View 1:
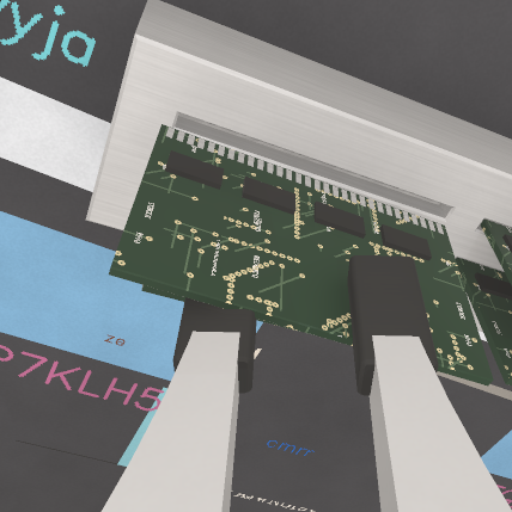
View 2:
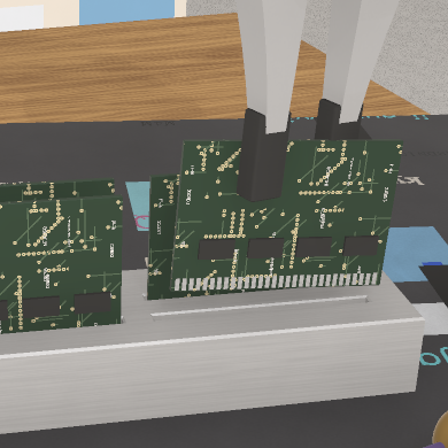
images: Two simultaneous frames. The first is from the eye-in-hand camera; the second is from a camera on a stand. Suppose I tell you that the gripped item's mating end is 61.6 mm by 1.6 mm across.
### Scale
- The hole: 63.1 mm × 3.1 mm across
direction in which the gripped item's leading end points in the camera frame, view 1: [0.00, -0.63, 0.78]
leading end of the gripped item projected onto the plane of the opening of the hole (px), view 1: (307, 165)

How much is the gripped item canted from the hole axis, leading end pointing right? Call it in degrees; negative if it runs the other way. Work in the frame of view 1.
+4

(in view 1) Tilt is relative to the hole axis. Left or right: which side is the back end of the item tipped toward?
Left

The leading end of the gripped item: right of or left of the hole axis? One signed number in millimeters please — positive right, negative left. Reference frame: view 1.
-2.8

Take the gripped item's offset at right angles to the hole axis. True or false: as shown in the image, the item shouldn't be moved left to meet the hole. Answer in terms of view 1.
True
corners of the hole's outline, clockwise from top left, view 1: (178, 114), (452, 208), (445, 219), (174, 128)

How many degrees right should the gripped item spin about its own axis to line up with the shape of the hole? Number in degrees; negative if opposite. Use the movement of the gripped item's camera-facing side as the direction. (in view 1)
+1
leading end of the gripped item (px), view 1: (309, 180)
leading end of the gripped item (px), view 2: (276, 287)

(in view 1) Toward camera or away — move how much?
2.1 mm away from the camera.

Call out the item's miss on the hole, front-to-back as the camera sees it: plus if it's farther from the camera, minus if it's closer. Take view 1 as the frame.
-2.1 mm
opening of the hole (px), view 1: (322, 171)
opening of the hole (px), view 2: (262, 307)

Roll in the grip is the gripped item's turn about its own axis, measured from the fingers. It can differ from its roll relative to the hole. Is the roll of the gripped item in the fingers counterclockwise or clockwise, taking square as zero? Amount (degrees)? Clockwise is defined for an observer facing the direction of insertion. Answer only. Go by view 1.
clockwise, 21°
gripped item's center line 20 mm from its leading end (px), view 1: (311, 239)
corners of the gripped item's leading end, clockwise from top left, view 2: (173, 289), (374, 283), (376, 285), (174, 292)
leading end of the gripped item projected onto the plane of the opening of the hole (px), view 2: (274, 306)
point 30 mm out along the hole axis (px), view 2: (270, 210)

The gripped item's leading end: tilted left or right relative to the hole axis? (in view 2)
left

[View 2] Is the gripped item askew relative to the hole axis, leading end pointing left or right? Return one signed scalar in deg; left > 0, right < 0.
+3
